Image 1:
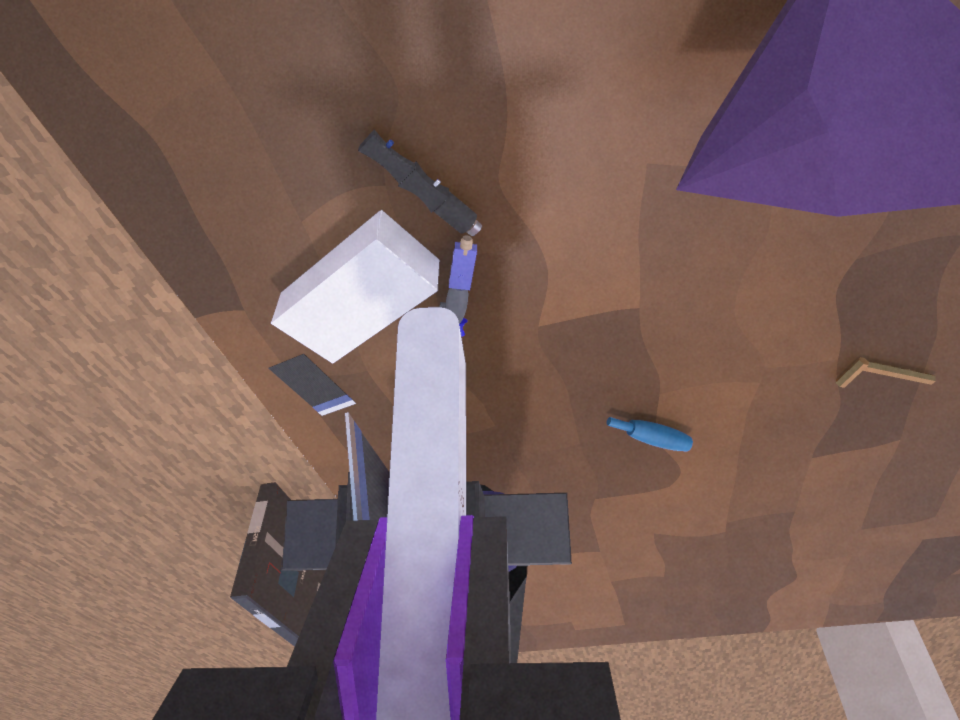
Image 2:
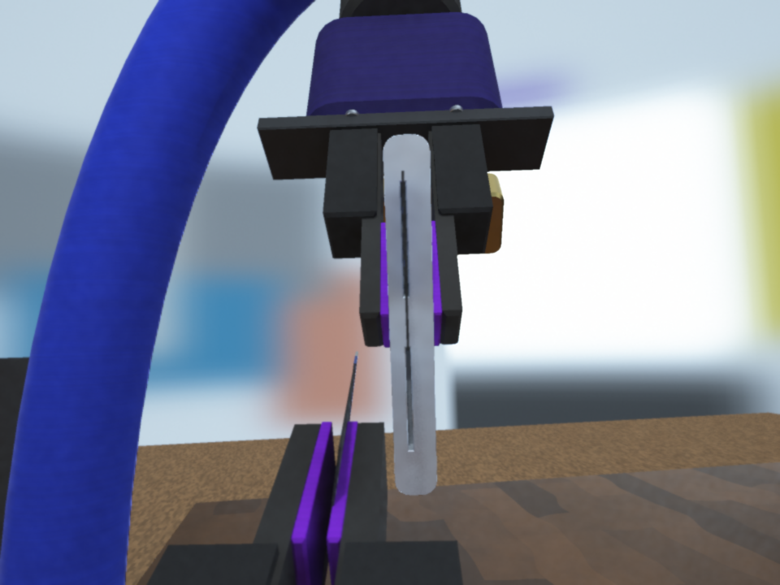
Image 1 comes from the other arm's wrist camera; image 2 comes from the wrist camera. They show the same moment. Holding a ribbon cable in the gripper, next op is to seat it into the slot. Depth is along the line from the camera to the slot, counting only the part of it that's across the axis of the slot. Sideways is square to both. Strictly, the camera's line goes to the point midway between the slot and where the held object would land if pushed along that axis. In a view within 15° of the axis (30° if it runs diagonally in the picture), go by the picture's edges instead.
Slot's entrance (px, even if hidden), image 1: [430, 474]
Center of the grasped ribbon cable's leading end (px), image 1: [352, 477]
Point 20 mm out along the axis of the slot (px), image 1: [442, 502]
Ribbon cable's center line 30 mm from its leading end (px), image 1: [387, 517]
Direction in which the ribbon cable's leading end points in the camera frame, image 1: [-0.09, -0.47, -0.88]
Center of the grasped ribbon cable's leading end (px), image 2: [350, 402]
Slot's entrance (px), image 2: [409, 400]
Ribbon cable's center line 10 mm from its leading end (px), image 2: [348, 418]
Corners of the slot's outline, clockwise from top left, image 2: [405, 347], [410, 347], [413, 450], [408, 450]
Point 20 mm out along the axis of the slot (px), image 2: [410, 434]
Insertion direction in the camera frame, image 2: [0.03, -0.17, 0.98]
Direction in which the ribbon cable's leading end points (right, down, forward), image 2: [-0.01, -0.17, 0.99]
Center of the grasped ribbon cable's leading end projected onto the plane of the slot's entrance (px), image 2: [351, 401]
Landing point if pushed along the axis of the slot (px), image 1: [351, 476]
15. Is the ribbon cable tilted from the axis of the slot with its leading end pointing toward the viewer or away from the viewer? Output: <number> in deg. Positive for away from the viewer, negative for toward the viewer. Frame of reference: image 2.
+1
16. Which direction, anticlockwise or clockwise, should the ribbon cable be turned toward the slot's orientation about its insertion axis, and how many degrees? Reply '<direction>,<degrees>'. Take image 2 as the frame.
anticlockwise,9
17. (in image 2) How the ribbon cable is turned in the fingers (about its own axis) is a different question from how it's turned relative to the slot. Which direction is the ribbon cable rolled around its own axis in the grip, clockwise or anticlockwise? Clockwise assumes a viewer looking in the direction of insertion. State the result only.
Clockwise
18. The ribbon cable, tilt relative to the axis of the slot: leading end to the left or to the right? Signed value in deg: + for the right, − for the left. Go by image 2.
-2
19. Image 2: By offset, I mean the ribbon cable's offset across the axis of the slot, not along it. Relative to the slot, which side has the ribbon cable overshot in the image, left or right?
Left
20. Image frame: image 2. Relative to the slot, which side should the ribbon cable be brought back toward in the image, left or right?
Right
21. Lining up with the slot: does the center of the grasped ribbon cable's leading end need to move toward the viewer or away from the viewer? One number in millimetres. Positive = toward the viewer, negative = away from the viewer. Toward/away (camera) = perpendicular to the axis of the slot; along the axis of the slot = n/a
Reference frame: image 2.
+2.2
